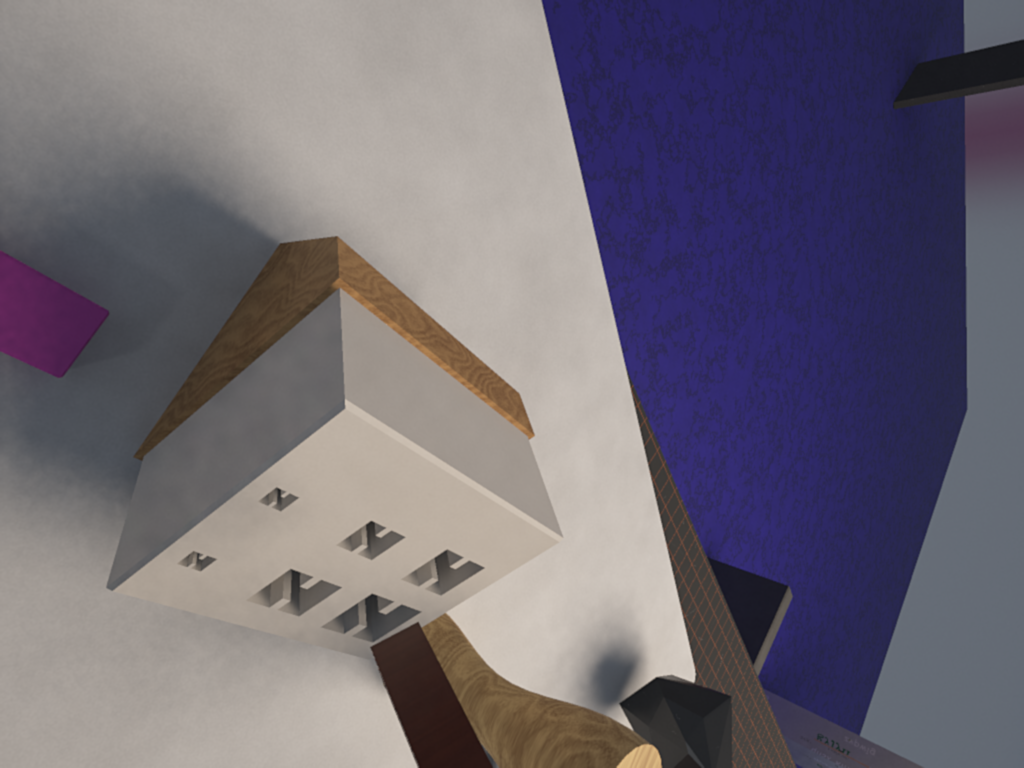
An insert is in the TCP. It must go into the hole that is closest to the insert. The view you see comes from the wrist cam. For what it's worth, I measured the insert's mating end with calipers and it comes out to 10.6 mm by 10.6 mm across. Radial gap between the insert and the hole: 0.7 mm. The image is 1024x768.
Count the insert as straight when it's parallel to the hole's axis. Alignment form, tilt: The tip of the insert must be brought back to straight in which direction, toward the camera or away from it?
The tip must be brought back 14° toward the camera.
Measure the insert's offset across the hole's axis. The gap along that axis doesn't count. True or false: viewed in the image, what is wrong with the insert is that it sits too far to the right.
True
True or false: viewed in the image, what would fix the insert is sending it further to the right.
False
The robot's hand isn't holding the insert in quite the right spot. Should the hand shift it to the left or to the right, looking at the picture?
It should shift it to the left.
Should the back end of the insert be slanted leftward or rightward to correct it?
It should be slanted leftward.
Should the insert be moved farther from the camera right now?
Yes
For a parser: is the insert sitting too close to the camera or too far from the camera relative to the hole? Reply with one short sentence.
It is too close to the camera.
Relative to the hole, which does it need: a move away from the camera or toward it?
away
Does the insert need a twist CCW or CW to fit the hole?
It needs a 35° twist CCW.
